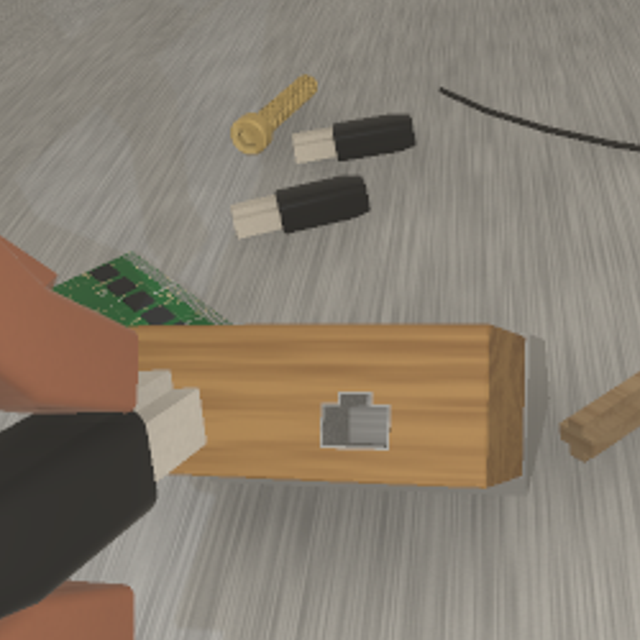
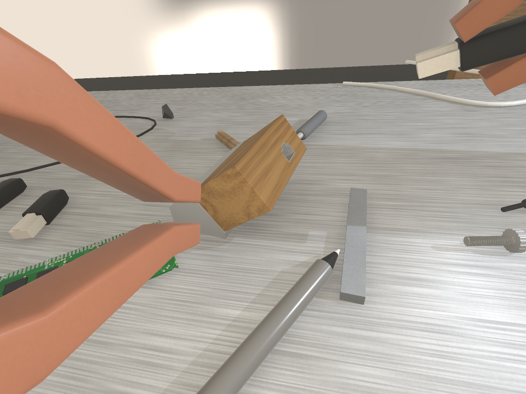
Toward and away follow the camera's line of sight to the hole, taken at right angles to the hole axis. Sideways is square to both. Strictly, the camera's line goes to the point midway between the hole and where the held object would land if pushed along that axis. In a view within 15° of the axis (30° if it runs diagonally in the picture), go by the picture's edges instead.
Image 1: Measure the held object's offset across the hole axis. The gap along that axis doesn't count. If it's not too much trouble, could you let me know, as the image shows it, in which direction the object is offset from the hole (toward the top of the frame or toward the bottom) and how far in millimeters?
Toward the top of the frame, 2.6 mm

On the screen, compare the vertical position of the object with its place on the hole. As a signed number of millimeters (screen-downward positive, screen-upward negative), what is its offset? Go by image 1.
-2.6 mm

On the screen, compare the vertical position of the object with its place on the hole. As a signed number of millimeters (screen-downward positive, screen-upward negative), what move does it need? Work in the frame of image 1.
+2.6 mm

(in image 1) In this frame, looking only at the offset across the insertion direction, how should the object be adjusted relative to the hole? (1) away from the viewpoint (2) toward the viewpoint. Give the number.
1

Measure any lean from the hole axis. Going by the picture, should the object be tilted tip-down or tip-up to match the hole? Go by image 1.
tip-down

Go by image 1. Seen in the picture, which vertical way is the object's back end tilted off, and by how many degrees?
Down, 17°

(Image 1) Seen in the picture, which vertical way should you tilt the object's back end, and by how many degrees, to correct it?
Up, 17°
